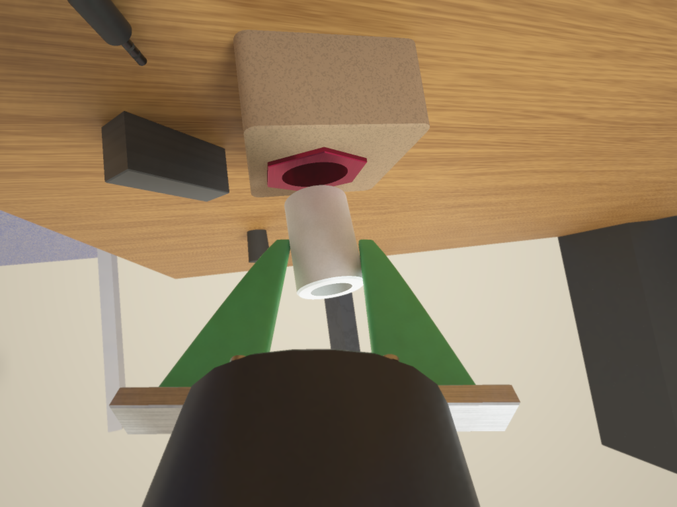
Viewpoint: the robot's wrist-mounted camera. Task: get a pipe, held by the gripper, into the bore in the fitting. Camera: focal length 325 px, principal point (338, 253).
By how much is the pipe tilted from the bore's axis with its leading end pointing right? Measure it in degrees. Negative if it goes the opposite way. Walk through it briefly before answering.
Leading end at (315, 203)
30 mm back along its center line: (325, 257)
If it were straight, that would be at (323, 261)
The difference has a component of 2.7 px right
At about 2.05 px/mm, that's 2.7 / 2.05 = 1.3 mm
Its tail end leans asin(1.3 / 30) = 2° that way, so its leading end points left
So: -2
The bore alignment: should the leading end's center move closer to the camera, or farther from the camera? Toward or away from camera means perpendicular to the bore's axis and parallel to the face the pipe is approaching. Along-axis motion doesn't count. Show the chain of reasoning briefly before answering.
Leading end at (315, 203), bore at (315, 175)
Gap along the axis ≈ 11.2 mm
Pushed straight in, it lands at (312, 182)
Its miss has a component of 6.2 px farther from the camera
Scale that way ≈ 0.68 px/mm
Offset = 6.2 / 0.68 = 9.1 mm
So: Closer
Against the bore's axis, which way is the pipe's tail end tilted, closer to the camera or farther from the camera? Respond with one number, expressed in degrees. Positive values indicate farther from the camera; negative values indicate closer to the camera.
-15
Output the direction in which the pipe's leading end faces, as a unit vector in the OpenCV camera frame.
[-0.18, -0.92, 0.35]
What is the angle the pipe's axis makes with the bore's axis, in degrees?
15
